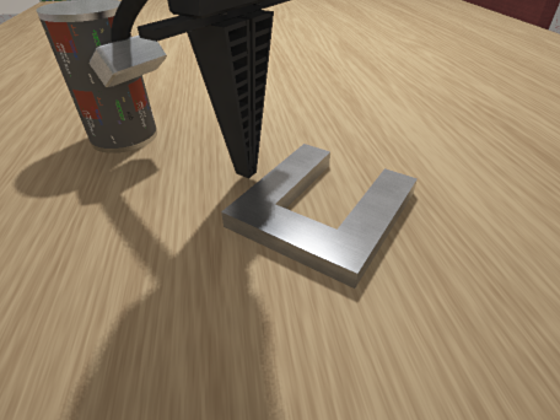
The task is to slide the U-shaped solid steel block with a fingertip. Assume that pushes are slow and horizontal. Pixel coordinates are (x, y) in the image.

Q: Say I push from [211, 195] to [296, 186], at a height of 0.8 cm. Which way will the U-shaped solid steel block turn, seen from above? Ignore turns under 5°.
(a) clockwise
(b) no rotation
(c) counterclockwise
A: a
